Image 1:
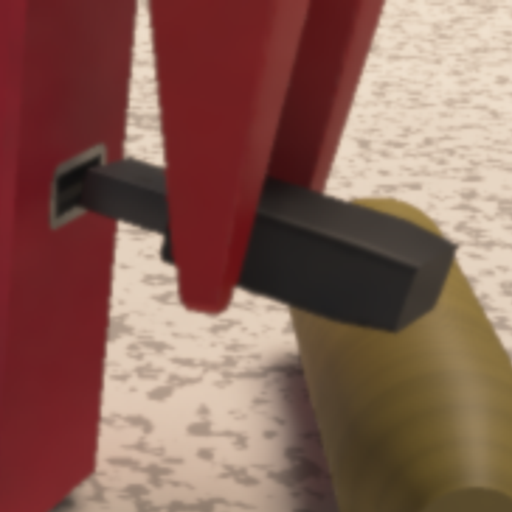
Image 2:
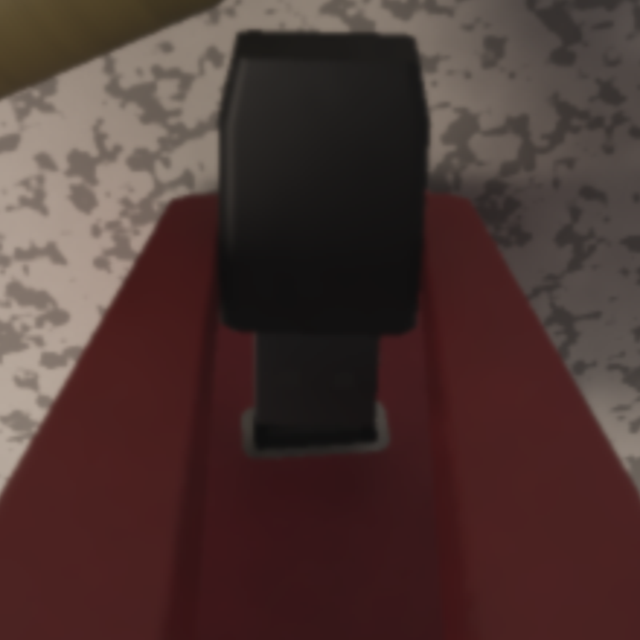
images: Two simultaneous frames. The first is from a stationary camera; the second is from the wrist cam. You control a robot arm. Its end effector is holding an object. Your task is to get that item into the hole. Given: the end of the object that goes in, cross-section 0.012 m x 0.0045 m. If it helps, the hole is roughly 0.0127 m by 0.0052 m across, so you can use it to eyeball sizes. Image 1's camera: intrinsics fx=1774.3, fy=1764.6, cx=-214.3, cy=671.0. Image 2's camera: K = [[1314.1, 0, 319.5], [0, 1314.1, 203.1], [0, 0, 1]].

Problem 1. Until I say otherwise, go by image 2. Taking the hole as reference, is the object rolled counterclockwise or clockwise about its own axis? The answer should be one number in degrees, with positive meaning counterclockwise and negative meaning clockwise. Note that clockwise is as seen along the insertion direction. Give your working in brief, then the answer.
Across its tip, its midline runs from (255,412) to (374,414)
Matched to the hole, that would run from (255,415) to (374,411)
So it's rolled about 5° clockwise
=> -5
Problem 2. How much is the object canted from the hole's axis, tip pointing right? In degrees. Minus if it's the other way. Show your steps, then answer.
Tip at (315,413)
30 mm back along its center line: (323,140)
If it were straight, that would be at (313,165)
The difference has a component of 10.5 px right
At about 11.28 px/mm, that's 10.5 / 11.28 = 0.9 mm
Its back end leans asin(0.9 / 30) = 2° that way, so its tip points left
=> -2
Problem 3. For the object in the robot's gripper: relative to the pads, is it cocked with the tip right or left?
left
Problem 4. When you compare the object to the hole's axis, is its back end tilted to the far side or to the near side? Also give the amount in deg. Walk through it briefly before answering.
Tip at (315,413)
30 mm back along its center line: (323,140)
If it were straight, that would be at (313,165)
The difference has a component of 28.5 px to the far side
At about 6.2 px/mm, that's 28.5 / 6.2 = 4.6 mm
Its back end leans asin(4.6 / 30) = 9° that way, so its tip points to the near side
=> far side, 9 degrees
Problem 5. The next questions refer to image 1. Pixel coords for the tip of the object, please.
(103,181)
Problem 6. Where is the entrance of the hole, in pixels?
(78,185)
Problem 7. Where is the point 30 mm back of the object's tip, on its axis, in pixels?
(347,262)
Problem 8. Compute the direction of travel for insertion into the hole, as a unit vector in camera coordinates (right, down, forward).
[-0.84, -0.27, 0.46]
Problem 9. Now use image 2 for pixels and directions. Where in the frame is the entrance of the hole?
(315,428)
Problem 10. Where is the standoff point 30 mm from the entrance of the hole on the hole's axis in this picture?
(313,188)
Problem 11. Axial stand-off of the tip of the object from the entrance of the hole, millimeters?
3.1 mm
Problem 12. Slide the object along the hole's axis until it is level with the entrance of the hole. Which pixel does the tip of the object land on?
(315,435)
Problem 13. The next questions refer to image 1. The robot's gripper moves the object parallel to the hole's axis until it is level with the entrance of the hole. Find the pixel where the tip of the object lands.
(78,177)
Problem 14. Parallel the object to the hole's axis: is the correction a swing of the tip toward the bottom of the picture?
yes
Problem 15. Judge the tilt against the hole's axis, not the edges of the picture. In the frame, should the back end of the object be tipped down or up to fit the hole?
up
